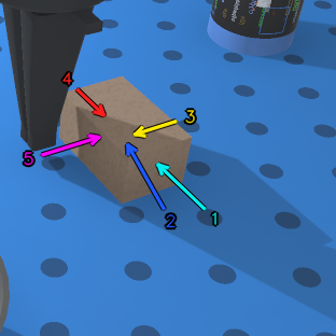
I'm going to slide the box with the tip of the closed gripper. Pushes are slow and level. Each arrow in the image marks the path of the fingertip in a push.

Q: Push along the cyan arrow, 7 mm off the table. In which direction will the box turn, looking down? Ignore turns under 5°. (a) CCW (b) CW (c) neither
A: a
